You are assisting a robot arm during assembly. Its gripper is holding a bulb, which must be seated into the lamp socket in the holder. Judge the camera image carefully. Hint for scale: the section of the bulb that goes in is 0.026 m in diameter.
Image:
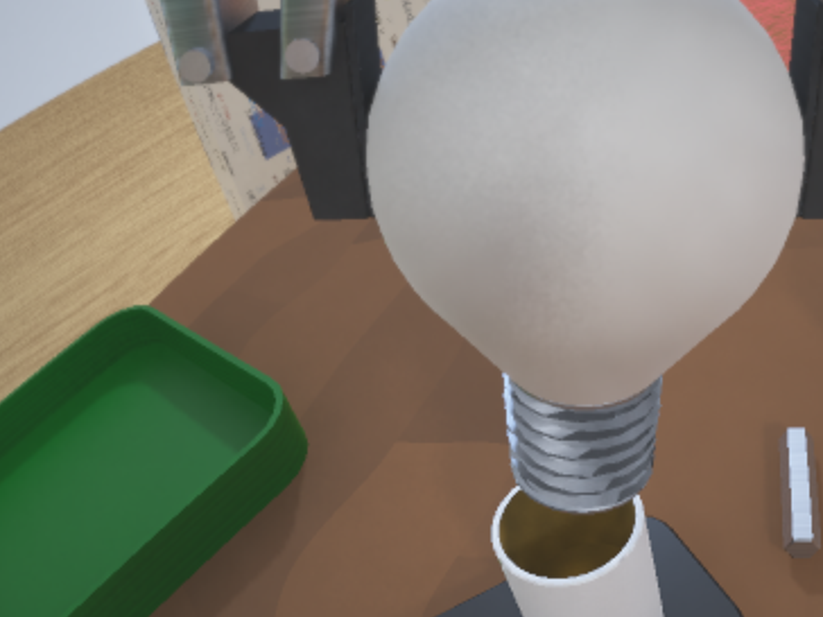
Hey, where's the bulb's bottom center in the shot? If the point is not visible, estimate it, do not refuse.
(582, 462)
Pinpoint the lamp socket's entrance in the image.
(566, 520)
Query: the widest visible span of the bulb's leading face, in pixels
132
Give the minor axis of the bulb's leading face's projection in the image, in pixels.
96
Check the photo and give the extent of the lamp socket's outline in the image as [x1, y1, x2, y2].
[498, 468, 635, 578]
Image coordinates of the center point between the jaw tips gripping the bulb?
(585, 196)
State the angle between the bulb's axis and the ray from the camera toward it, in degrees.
43
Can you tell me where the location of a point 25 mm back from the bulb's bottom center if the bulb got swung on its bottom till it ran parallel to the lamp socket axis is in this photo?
(554, 357)
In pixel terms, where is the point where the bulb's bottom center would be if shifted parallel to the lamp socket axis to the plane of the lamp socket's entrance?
(597, 519)
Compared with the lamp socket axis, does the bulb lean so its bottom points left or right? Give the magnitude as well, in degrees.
10 deg left
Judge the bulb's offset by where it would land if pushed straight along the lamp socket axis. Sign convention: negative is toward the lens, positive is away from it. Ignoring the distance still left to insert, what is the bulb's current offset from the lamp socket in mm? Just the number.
-1.8
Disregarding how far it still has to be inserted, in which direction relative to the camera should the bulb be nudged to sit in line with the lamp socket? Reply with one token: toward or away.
away
